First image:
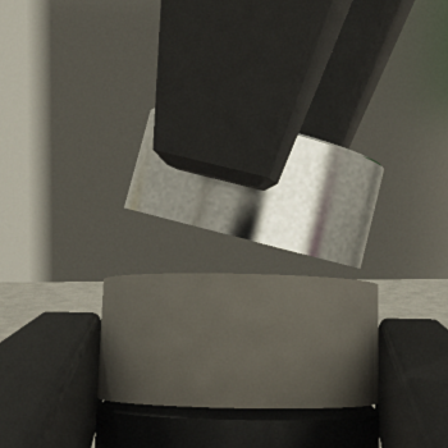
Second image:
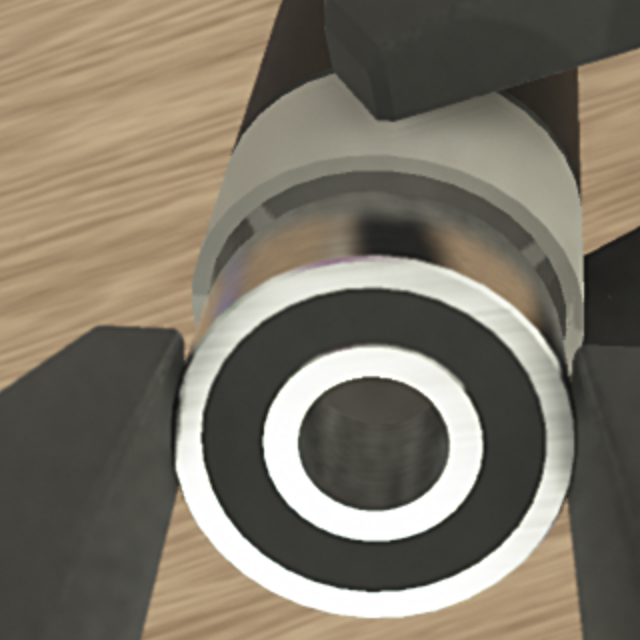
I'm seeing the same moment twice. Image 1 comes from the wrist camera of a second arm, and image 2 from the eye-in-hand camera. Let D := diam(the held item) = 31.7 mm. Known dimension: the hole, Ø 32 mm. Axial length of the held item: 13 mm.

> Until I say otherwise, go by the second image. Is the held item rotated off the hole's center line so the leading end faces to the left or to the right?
Left

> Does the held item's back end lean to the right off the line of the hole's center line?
Yes

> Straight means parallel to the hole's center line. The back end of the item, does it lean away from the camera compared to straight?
No

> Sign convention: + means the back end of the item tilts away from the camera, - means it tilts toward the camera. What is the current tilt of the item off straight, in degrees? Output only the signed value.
-14

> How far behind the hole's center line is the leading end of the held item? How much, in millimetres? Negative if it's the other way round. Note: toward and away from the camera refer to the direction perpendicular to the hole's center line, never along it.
0.0
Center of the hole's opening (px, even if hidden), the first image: (241, 283)
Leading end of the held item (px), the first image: (242, 238)
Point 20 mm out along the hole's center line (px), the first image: (244, 132)
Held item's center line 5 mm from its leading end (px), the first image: (251, 201)
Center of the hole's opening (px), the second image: (386, 318)
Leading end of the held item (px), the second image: (379, 362)
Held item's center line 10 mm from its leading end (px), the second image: (375, 422)
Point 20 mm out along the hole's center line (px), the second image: (361, 486)
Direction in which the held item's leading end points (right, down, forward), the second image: [0.02, -0.29, 0.96]
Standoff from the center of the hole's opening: 5.8 mm
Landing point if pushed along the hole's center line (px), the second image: (386, 318)
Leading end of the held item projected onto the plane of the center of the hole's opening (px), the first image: (241, 283)
